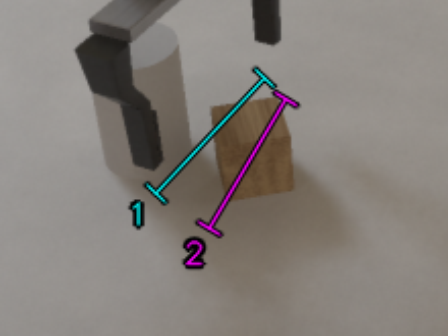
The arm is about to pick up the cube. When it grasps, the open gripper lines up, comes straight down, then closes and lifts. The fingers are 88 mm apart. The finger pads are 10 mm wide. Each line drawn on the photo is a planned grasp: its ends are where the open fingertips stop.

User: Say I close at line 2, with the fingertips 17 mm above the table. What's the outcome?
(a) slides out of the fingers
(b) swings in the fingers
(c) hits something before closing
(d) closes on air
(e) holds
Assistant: e
